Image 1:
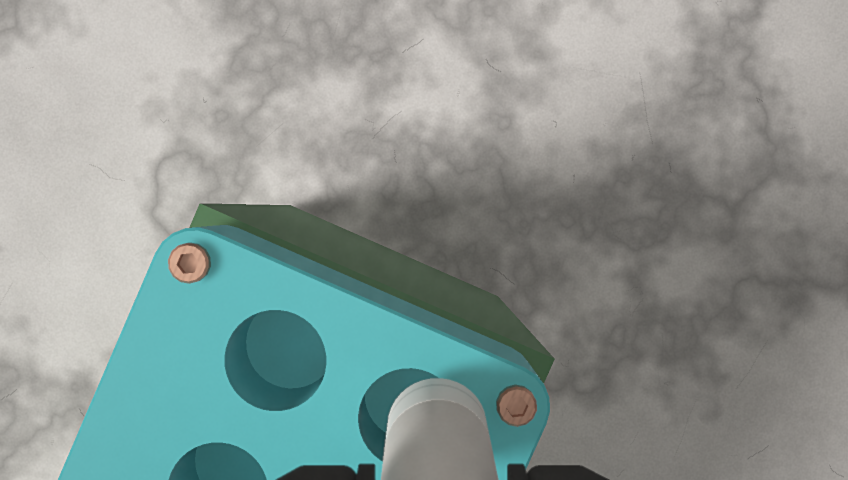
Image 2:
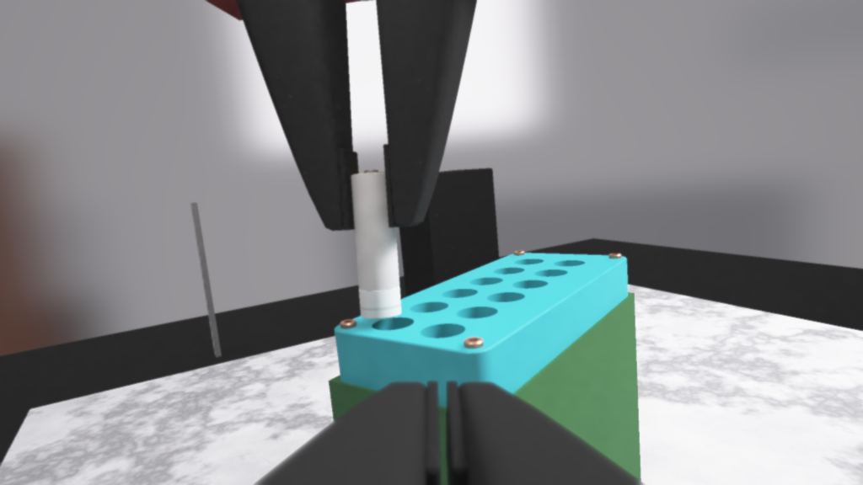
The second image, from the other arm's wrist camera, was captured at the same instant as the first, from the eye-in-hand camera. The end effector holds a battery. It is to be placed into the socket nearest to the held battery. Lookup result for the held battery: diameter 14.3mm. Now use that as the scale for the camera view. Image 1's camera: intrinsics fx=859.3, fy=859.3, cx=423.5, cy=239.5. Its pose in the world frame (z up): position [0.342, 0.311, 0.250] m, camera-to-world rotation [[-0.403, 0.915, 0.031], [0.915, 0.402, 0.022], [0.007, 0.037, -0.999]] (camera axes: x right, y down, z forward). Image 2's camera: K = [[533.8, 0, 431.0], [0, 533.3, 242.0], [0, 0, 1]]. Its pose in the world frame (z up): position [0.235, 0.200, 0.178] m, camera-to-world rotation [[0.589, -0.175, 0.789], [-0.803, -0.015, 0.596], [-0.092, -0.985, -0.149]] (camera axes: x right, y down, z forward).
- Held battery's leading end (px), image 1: [437, 425]
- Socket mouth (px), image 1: [408, 418]
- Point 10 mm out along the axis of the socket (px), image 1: [408, 436]
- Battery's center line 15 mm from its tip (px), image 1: [438, 466]
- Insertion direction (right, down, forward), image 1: [-0.01, -0.04, 1.00]
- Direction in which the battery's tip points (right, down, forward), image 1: [0.00, -0.14, 0.99]
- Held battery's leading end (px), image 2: [381, 315]
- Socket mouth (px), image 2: [393, 323]
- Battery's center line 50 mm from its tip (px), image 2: [371, 173]
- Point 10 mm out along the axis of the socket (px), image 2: [390, 296]
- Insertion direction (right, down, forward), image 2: [0.09, 0.98, 0.15]
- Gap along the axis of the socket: 3 mm
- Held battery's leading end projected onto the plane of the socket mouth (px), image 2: [382, 323]
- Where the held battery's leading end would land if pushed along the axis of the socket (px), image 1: [436, 419]
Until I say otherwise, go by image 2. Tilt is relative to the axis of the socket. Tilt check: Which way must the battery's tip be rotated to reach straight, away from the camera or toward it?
The tip must be rotated 5° away from the camera.
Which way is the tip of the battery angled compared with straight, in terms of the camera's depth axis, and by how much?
Toward the camera, 5°
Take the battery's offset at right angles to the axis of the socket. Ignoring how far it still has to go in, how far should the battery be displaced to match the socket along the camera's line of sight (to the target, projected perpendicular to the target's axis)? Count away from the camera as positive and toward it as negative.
-2 mm
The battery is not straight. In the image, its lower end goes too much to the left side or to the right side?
left
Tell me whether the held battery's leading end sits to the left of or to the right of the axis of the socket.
Left
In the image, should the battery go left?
No
